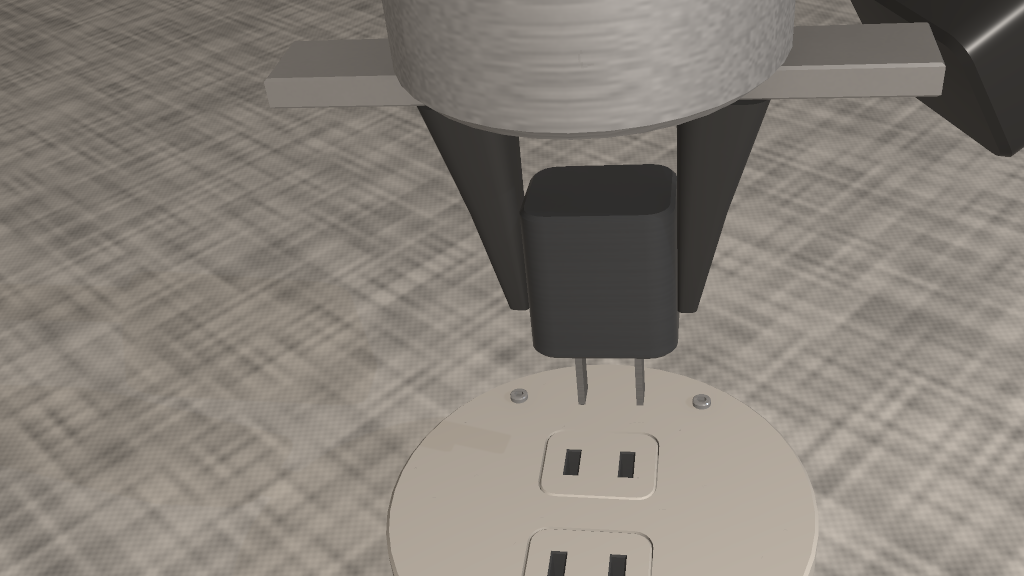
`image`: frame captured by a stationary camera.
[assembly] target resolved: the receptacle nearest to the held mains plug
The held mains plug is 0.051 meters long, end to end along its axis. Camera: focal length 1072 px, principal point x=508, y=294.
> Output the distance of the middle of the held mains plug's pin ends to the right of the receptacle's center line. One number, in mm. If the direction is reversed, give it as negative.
3.7
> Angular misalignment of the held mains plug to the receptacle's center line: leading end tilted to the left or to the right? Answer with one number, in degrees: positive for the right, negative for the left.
0
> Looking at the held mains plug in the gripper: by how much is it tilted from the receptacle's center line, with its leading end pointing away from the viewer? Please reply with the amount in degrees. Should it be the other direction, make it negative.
-6
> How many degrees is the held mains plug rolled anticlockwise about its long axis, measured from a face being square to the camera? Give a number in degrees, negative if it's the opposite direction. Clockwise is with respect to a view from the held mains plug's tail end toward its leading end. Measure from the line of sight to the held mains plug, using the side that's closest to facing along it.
-6
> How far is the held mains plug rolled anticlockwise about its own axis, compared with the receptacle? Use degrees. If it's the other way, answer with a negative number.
0
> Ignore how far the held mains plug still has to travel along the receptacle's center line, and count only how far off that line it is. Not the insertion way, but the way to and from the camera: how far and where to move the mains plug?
1.2 mm farther from the camera
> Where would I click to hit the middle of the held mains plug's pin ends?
x=612, y=397
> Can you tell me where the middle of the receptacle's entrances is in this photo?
x=599, y=463
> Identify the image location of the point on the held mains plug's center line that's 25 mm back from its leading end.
x=606, y=300
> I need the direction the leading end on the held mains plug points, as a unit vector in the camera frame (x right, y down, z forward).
[0.10, 0.86, 0.50]
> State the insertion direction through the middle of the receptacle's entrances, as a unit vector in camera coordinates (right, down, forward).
[0.09, 0.80, 0.59]
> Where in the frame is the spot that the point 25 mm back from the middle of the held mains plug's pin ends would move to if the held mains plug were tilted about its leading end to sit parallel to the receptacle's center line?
x=607, y=307
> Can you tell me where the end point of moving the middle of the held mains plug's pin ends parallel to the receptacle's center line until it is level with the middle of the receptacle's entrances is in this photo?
x=615, y=466
